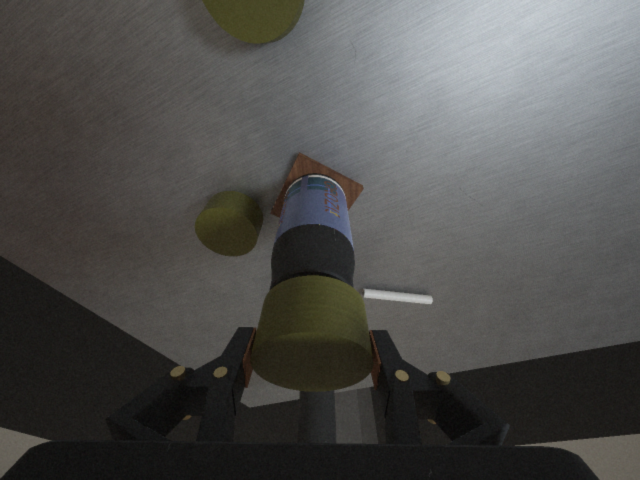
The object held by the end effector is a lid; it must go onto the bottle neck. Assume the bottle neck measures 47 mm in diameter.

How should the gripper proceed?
Shift the lid 1.5 mm left and 1.1 mm to the far side. Then push it straight on.
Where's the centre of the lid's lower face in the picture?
(314, 310)
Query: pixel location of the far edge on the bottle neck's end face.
(311, 324)
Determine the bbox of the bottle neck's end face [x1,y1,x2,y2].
[270, 271, 353, 324]
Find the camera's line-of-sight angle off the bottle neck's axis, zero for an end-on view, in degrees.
52°
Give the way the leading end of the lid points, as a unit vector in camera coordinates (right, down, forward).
[0.02, -0.62, 0.79]
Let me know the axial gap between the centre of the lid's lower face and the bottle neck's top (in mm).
7.1 mm
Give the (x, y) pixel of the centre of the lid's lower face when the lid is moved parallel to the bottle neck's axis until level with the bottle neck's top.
(314, 299)
